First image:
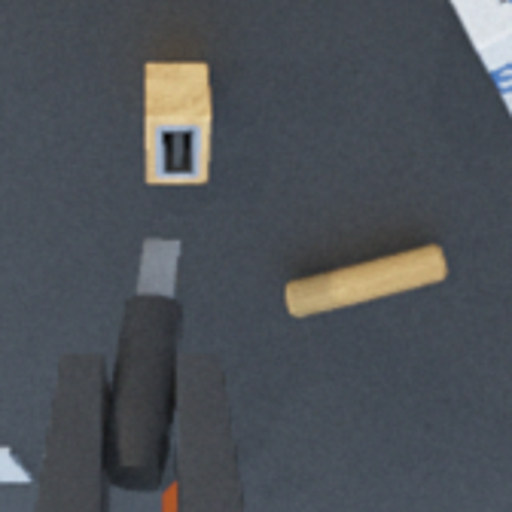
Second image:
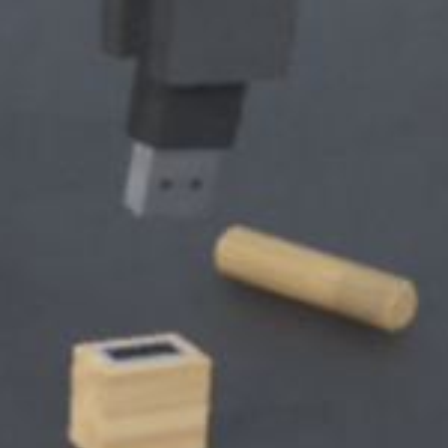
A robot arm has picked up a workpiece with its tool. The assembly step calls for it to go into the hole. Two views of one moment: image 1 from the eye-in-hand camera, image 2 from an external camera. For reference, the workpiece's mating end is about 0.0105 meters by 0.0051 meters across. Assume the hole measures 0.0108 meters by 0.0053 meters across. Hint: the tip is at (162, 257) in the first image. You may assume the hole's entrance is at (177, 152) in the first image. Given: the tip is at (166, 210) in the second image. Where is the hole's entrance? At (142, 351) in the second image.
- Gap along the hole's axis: 21 mm
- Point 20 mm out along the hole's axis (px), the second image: (150, 215)
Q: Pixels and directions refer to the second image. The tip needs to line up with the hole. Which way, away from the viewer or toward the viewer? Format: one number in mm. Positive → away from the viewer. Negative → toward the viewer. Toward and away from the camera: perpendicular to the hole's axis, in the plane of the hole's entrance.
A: 2
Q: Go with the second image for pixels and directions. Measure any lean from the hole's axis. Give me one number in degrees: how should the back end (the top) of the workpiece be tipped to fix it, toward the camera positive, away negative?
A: -4.2°
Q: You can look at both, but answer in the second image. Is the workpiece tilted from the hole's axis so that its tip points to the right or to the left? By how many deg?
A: 6.9° left
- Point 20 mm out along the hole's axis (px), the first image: (181, 246)
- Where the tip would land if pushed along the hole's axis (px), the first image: (161, 156)
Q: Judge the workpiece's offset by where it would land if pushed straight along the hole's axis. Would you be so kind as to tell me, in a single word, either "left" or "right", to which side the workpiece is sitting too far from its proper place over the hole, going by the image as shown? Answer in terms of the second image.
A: right
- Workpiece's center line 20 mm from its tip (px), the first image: (146, 377)
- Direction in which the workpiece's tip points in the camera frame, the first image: [0.10, -0.71, 0.70]
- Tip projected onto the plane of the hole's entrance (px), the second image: (157, 357)
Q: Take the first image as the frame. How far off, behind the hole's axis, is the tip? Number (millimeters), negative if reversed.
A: 1
